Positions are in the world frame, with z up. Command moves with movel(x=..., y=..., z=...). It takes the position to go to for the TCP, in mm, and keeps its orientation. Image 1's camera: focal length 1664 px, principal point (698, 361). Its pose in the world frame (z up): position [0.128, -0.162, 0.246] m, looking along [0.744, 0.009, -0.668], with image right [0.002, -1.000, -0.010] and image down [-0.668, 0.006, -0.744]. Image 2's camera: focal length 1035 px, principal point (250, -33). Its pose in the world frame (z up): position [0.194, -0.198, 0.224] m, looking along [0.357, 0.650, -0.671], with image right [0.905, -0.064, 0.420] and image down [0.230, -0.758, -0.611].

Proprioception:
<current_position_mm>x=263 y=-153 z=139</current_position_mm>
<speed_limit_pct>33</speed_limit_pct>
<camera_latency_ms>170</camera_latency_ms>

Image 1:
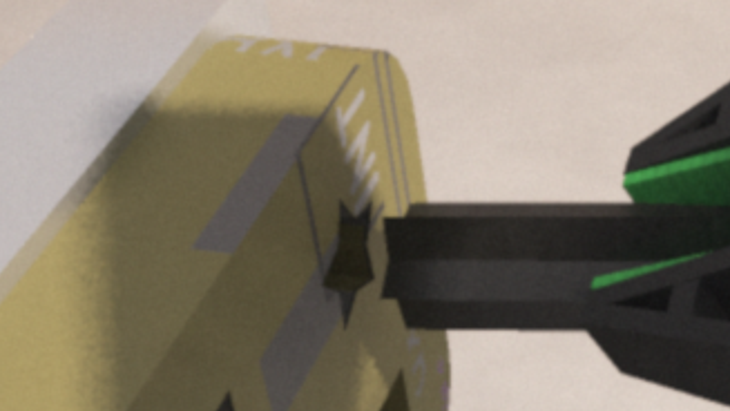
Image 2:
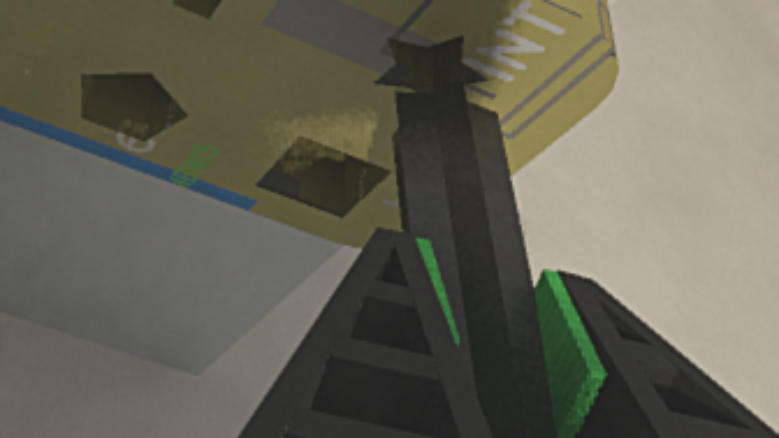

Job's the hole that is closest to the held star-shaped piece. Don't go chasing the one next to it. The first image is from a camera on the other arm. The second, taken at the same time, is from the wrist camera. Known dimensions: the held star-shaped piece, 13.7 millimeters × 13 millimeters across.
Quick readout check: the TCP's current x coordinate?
263 mm
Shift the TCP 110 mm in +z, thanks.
movel(x=263, y=-153, z=249)
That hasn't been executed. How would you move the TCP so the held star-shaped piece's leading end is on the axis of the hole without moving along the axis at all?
movel(x=260, y=-152, z=141)
